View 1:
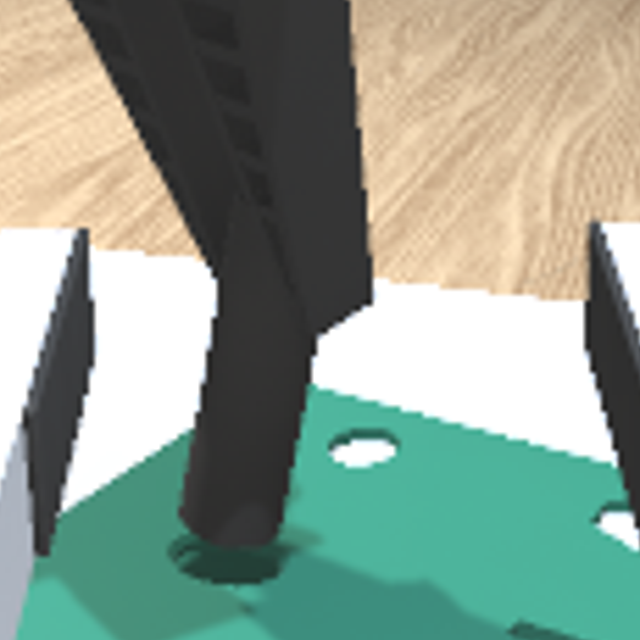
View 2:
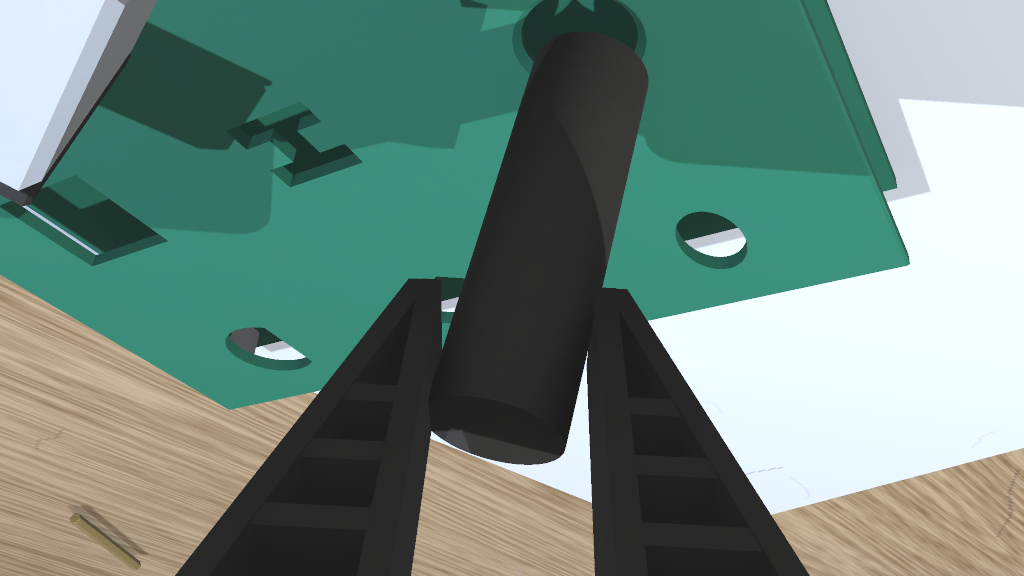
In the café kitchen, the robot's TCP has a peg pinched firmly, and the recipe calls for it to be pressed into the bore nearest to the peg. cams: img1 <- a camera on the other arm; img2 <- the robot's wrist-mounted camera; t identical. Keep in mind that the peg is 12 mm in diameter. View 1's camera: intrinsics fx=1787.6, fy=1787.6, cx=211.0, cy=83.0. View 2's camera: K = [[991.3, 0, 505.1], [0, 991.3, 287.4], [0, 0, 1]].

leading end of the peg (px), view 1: (229, 518)
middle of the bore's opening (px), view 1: (228, 556)
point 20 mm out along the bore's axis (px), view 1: (241, 392)
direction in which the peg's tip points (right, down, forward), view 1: [-0.16, 0.93, 0.34]
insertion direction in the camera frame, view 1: [-0.07, 0.98, 0.21]
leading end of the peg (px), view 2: (590, 76)
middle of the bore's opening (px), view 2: (578, 43)
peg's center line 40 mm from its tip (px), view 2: (495, 424)
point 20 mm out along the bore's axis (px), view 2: (569, 194)
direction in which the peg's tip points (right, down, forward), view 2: [0.24, -0.82, 0.52]
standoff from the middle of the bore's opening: 4 mm
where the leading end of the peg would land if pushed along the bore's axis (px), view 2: (591, 49)
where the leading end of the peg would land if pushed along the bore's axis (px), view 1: (227, 549)
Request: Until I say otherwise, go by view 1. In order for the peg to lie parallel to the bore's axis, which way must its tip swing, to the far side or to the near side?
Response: near side
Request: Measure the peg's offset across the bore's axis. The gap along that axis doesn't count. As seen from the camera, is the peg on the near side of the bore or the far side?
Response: far
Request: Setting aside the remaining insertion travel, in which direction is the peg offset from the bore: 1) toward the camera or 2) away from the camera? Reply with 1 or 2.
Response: 2
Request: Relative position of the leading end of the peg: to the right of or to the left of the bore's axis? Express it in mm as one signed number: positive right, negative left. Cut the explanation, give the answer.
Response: 0
